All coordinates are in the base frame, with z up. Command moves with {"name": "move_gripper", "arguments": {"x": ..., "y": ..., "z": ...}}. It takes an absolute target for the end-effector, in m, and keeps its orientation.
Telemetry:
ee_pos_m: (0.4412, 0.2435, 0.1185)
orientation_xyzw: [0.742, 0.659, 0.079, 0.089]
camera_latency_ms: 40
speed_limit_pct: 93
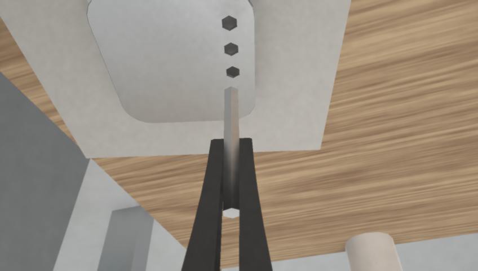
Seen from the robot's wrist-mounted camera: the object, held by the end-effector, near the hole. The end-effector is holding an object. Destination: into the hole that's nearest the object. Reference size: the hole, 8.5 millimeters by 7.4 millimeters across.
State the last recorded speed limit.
93%
